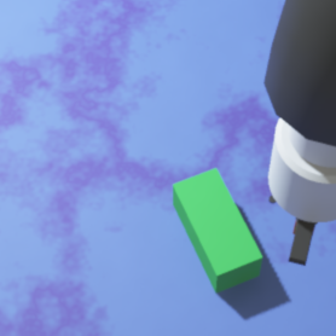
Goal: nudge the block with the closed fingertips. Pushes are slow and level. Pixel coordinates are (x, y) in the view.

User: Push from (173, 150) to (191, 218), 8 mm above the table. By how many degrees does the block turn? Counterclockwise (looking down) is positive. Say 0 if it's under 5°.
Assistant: 21
